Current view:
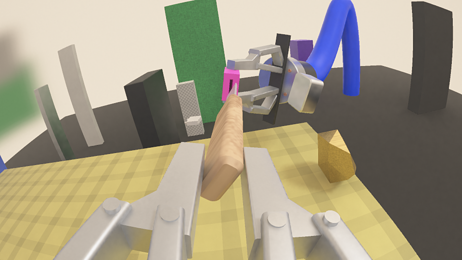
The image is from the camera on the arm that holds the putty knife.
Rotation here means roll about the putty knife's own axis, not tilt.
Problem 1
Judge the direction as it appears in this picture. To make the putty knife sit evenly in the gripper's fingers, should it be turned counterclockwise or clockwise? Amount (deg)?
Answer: counterclockwise, 26 degrees
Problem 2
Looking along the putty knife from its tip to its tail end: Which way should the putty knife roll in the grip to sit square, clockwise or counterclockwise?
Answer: clockwise
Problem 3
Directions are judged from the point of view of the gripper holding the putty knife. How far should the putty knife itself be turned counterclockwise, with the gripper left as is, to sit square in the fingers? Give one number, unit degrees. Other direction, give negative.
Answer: +26
